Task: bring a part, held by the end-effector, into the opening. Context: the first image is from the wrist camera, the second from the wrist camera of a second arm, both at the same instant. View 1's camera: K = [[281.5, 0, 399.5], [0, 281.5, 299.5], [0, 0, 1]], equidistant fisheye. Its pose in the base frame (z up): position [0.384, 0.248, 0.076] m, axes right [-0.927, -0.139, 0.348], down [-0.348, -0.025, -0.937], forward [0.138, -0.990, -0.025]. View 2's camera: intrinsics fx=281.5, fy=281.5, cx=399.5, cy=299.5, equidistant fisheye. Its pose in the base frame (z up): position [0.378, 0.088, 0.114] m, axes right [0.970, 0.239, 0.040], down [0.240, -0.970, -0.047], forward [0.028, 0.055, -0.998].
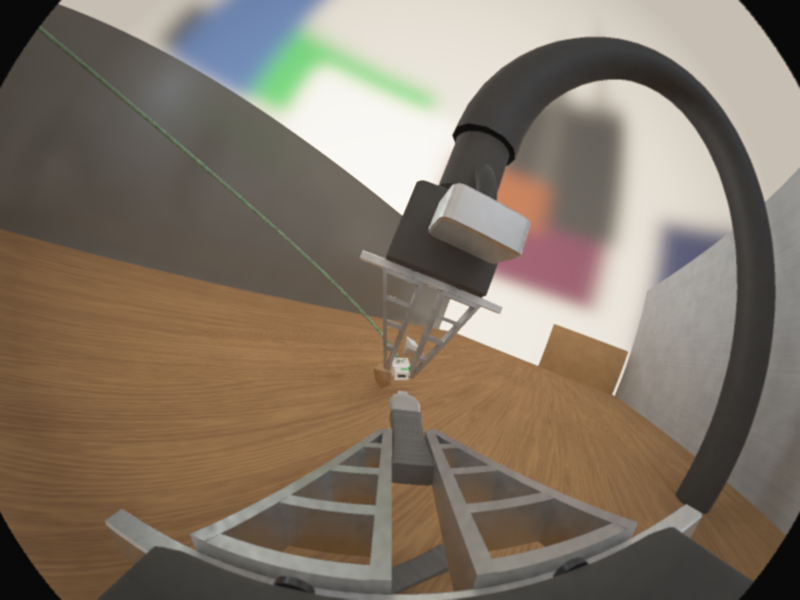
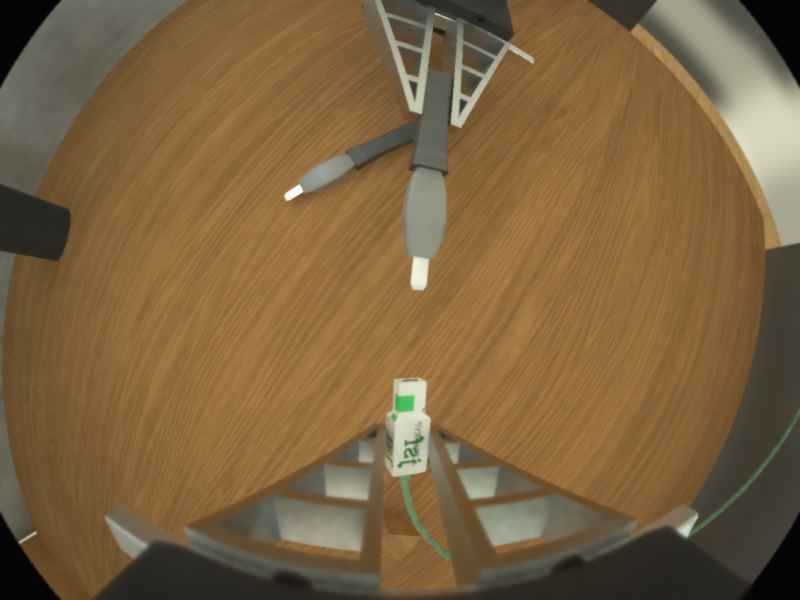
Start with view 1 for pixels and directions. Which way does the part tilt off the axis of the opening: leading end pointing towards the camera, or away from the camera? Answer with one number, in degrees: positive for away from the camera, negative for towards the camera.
+6
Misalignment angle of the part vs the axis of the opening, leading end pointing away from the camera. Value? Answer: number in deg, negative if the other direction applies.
+6
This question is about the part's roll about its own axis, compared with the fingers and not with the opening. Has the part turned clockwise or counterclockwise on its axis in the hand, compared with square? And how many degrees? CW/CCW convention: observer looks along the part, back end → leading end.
clockwise, 5°
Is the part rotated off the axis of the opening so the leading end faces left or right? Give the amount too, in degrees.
0°
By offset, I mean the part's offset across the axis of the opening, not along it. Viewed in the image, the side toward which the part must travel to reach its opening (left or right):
Right
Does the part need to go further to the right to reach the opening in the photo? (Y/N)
Y
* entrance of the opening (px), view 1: (401, 376)
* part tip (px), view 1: (402, 392)
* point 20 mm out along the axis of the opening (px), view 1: (403, 386)
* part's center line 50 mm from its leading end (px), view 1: (406, 426)
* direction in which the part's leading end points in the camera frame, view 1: [-0.02, 0.05, 1.00]
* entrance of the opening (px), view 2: (410, 380)
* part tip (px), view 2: (417, 289)
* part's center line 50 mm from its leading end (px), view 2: (430, 147)
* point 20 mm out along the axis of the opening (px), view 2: (413, 318)
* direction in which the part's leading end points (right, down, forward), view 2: [-0.10, 0.99, 0.03]
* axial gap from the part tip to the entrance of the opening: 2.90 cm
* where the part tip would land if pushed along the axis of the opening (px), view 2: (413, 380)
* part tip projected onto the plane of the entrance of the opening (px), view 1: (400, 376)
